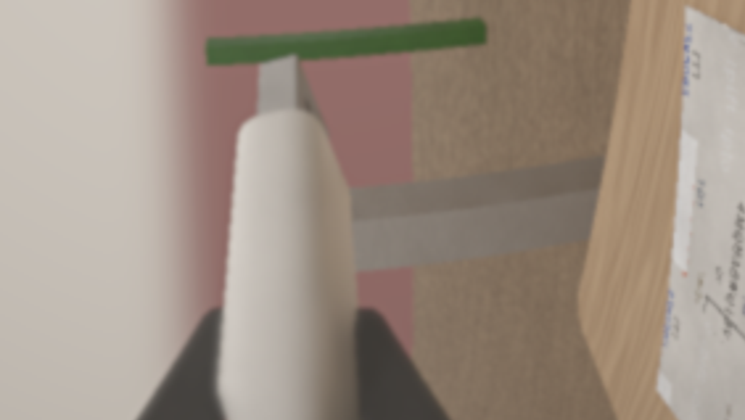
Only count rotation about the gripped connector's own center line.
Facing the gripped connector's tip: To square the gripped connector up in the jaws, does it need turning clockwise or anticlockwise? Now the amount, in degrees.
18 degrees anticlockwise

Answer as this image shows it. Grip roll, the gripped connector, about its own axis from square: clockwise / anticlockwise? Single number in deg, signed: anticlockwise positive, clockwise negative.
18
